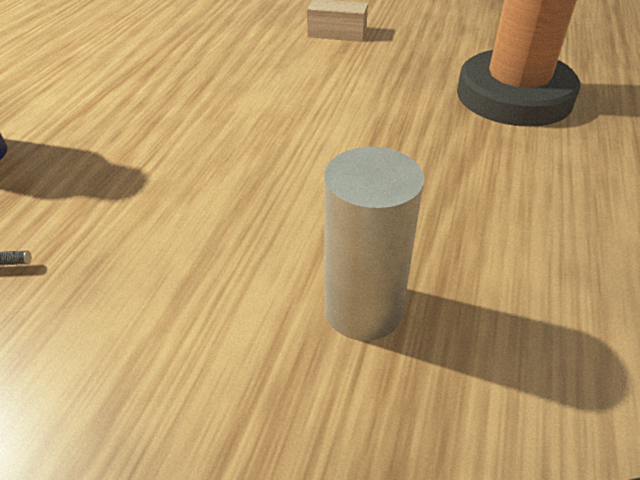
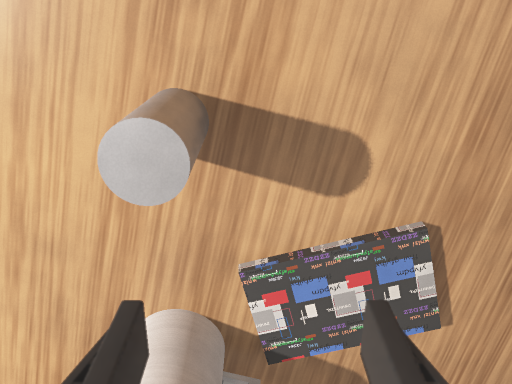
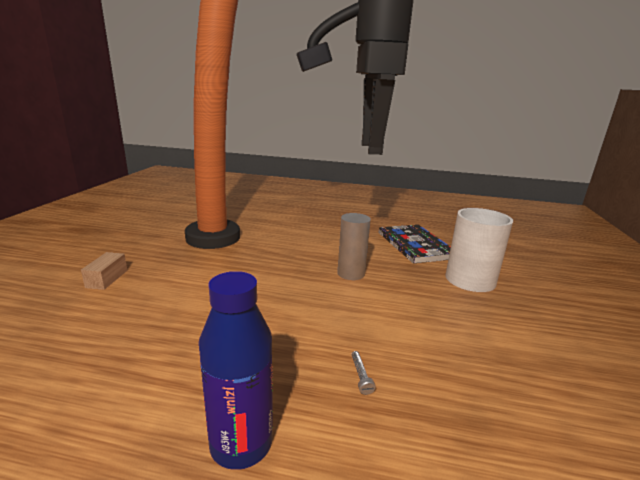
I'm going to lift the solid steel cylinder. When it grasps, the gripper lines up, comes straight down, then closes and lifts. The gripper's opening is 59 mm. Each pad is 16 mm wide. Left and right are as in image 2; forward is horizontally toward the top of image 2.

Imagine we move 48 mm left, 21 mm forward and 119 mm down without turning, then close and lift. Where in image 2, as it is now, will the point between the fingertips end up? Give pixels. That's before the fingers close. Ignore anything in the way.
(160, 141)

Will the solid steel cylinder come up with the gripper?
Yes.

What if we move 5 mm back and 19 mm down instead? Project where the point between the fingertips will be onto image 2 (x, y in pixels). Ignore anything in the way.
(254, 302)

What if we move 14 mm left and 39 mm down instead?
(215, 257)

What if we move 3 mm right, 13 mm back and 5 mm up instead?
(264, 378)

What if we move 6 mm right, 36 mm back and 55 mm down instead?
(268, 314)

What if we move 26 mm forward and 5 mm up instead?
(254, 253)

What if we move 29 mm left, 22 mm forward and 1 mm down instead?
(143, 255)

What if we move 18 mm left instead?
(190, 328)
